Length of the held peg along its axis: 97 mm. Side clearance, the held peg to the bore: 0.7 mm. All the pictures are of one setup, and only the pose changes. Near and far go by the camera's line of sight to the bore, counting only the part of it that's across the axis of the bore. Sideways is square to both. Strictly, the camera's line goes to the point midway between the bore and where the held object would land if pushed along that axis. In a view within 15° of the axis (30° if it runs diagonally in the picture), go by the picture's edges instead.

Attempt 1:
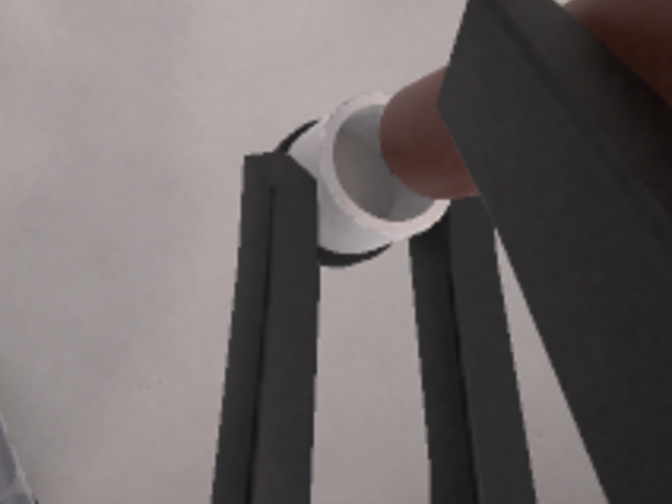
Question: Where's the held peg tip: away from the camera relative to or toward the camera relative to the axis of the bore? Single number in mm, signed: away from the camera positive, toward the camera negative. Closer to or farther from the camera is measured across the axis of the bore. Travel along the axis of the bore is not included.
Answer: 1.8
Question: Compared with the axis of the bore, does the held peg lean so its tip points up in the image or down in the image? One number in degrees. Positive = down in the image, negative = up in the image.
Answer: -4

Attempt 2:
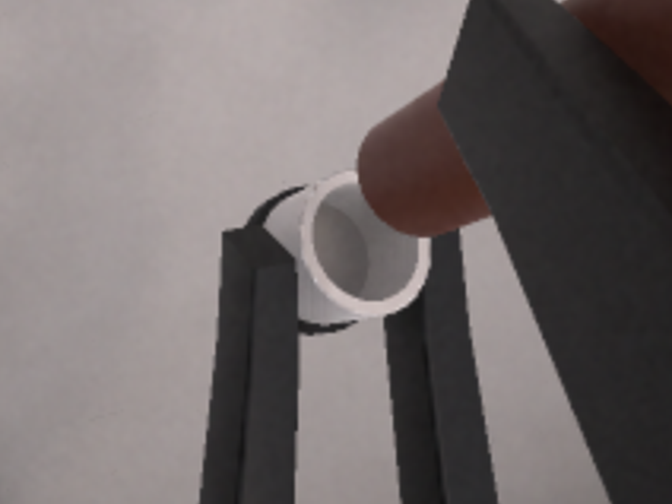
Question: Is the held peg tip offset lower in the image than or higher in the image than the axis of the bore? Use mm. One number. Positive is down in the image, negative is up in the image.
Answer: -6.7
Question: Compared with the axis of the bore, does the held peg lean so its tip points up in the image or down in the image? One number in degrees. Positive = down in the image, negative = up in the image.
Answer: 1

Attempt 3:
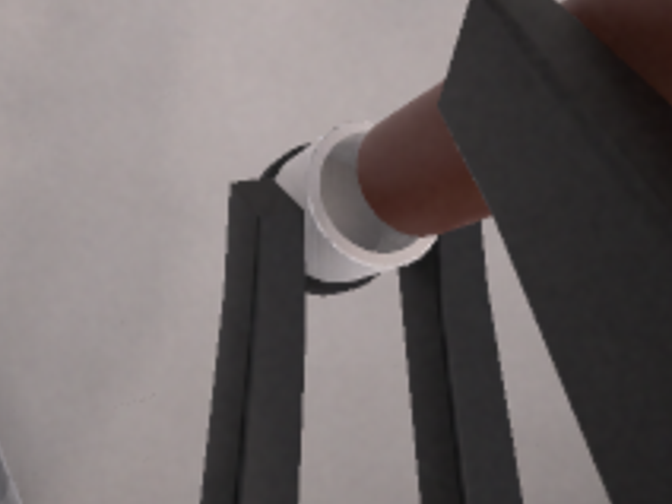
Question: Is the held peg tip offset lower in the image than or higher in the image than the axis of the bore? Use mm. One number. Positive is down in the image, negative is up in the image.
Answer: 0.3
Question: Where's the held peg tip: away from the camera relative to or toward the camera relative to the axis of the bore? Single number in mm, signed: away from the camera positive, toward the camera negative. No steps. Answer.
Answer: 0.3
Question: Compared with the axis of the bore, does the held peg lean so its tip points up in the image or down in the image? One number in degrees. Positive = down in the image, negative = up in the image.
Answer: 0

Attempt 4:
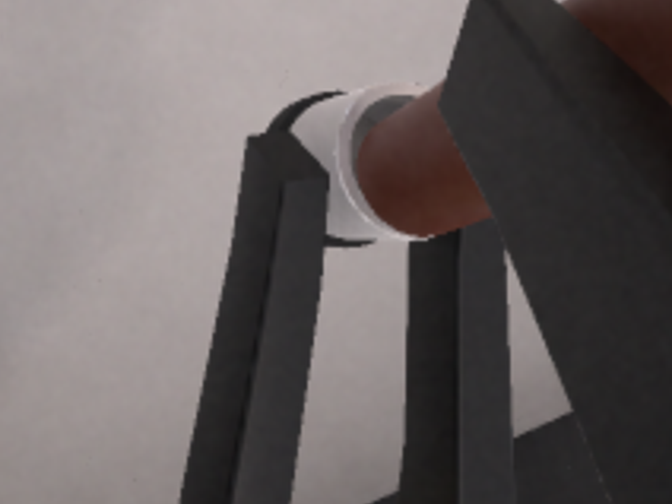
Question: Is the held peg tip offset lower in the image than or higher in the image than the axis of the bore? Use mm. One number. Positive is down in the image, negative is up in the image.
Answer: 2.7
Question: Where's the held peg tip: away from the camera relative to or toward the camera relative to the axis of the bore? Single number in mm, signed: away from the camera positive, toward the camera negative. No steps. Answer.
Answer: -0.5
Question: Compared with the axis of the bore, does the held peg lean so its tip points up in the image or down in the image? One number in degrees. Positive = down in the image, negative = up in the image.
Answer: 9

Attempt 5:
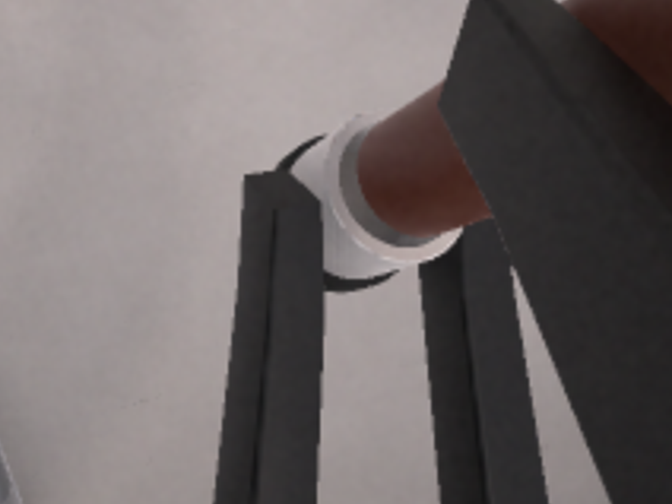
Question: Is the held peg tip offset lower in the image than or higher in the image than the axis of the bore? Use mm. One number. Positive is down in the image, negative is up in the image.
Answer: 0.0
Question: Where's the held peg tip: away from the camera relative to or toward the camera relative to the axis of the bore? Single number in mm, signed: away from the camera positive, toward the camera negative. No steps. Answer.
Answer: 0.0
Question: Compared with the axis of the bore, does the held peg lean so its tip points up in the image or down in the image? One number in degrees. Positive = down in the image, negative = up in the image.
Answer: 0

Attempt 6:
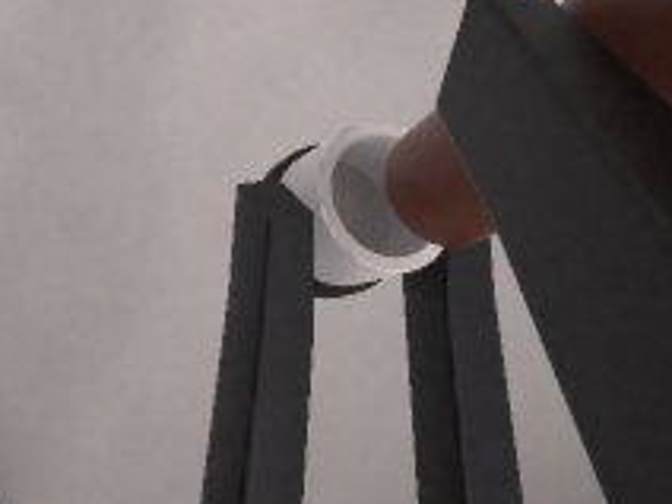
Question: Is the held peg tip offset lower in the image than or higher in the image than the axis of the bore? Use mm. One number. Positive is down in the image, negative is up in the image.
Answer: 2.0
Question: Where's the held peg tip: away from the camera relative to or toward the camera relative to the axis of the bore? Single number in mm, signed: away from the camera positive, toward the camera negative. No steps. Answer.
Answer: 3.0
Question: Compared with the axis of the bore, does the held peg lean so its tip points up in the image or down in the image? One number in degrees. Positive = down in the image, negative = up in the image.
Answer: 4

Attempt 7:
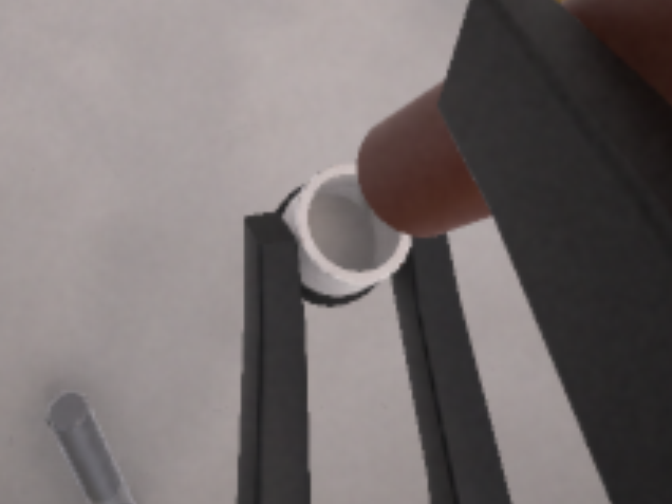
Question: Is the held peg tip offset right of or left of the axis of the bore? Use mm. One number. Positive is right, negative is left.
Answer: -4.7
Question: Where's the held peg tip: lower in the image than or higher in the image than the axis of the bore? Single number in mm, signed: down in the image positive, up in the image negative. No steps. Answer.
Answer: 3.2
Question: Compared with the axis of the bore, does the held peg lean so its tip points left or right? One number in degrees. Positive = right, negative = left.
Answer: -7

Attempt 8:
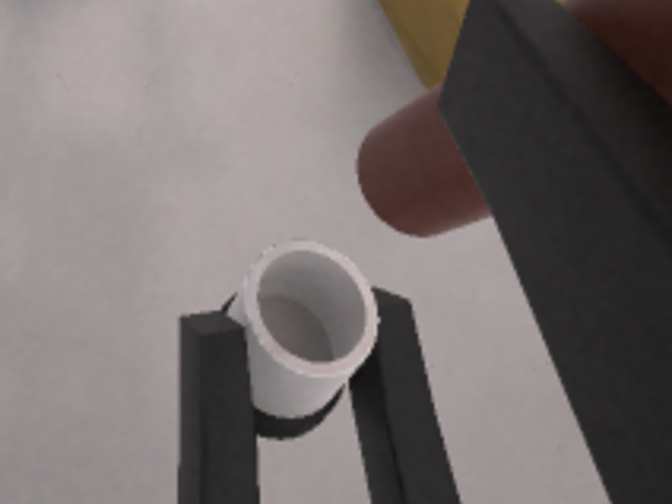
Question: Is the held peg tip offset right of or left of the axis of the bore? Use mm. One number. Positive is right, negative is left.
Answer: 6.7
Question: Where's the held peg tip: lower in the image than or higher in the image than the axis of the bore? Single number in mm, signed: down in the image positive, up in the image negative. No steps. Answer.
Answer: -5.6
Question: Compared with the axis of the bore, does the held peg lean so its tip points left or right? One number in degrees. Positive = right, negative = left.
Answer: -2
